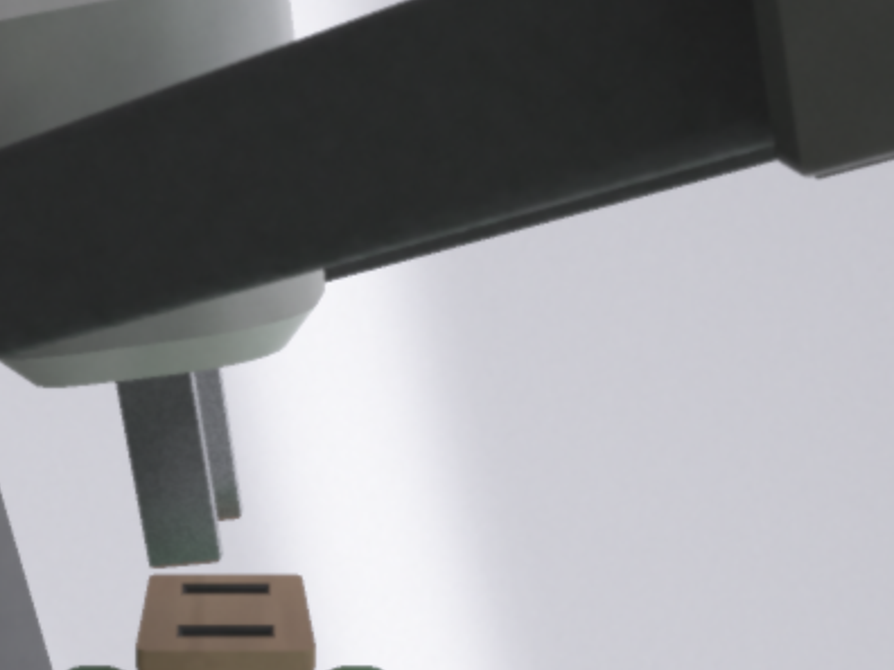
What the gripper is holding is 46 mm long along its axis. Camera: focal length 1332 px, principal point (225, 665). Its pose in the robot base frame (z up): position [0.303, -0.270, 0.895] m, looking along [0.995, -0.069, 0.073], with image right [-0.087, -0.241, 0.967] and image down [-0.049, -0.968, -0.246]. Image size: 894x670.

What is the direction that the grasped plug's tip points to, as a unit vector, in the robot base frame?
[0.31, -0.95, -0.05]
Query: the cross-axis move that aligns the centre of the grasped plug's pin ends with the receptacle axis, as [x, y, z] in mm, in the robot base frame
[-1.5, -1.0, 2.1]
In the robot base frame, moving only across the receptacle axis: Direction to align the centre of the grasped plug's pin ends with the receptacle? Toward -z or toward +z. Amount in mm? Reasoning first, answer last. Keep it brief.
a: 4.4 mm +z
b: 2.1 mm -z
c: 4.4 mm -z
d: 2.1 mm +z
Move to the right ≈ 2.4 mm, along [-0.08, -0.24, 0.97]
Move further from the camera ≈ -1.4 mm, along [0.95, 0.27, 0.14]
z: 2.4 × 0.97 + -1.4 × 0.14 = 2.1 mm
So: d
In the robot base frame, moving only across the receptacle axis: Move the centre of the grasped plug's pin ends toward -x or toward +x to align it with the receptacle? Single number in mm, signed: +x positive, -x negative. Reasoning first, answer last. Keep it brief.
Move to the right ≈ 2.4 mm, along [-0.08, -0.24, 0.97]
Move further from the camera ≈ -1.4 mm, along [0.95, 0.27, 0.14]
x: 2.4 × -0.08 + -1.4 × 0.95 = -1.5 mm
So: -1.5
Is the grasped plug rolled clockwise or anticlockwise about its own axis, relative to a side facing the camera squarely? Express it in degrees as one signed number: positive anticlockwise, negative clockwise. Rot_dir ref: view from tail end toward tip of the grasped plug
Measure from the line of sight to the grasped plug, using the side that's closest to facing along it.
-12
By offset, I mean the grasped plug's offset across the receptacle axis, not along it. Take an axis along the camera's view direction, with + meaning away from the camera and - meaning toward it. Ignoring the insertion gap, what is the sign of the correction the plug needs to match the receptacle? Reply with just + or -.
-
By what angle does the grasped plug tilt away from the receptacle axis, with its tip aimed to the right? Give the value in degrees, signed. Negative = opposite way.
9
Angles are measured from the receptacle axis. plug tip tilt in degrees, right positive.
9
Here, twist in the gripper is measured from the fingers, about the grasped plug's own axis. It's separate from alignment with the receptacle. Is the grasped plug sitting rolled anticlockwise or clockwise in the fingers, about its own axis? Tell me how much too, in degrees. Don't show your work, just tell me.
anticlockwise, 14°
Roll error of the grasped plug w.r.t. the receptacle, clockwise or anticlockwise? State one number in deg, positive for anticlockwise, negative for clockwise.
-9
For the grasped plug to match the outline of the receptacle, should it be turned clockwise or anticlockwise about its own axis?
anticlockwise
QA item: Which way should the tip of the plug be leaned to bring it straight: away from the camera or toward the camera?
The tip should be leaned 2° toward the camera.
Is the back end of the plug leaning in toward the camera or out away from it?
toward
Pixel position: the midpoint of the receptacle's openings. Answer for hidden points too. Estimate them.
(225, 608)
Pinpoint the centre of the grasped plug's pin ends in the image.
(199, 541)
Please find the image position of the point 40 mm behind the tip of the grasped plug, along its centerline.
(119, 63)
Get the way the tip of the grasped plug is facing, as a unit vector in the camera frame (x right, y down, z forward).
[0.15, 0.92, 0.37]
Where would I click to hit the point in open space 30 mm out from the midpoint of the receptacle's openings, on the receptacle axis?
(225, 266)
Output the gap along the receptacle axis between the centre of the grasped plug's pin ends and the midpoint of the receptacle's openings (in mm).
5.9 mm
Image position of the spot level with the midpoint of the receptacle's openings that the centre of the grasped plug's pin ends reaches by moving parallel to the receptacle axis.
(199, 604)
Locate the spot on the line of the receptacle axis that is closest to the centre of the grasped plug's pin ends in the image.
(225, 545)
